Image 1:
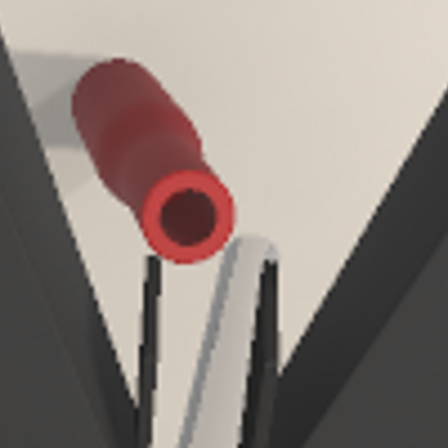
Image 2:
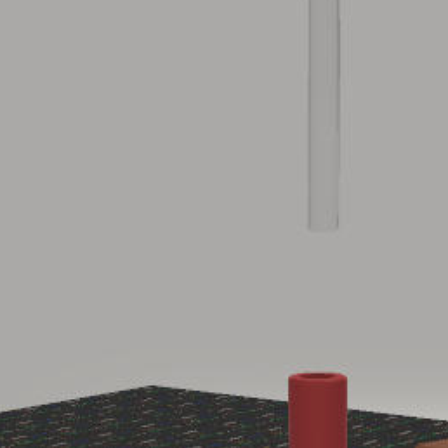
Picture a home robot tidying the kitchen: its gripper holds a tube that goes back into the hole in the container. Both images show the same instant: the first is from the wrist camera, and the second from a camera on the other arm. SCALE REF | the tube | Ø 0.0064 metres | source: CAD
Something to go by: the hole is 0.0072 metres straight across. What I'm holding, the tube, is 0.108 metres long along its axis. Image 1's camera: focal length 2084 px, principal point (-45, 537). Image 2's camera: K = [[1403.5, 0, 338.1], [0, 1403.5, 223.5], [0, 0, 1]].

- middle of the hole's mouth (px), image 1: (188, 217)
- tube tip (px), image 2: (324, 228)
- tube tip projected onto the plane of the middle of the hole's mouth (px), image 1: (217, 214)
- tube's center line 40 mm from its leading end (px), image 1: (223, 400)
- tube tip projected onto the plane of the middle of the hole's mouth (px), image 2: (325, 373)
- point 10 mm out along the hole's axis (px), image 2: (317, 326)
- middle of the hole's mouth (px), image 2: (317, 376)
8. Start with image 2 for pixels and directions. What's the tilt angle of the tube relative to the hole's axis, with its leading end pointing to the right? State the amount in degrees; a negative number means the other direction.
0
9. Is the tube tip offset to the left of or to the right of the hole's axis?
right
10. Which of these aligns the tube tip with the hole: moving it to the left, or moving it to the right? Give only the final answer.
left
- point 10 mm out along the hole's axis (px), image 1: (197, 232)
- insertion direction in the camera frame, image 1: [-0.01, -0.32, 0.95]
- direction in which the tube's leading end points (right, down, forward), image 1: [0.19, -0.44, 0.88]
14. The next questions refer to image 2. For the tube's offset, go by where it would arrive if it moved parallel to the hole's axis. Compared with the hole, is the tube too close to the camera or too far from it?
Too far
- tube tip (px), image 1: (251, 261)
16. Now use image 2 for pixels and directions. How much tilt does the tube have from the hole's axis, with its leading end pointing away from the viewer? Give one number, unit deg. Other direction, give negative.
14
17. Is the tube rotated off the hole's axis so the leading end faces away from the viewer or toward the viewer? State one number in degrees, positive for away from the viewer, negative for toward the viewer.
14
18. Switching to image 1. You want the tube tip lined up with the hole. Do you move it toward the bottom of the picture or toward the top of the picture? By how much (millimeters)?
down, 0.5 mm
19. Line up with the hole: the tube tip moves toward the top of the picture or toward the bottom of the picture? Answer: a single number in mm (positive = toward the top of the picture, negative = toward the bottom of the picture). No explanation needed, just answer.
-0.5
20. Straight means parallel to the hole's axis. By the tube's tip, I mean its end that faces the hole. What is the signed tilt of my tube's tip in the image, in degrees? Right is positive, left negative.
11°
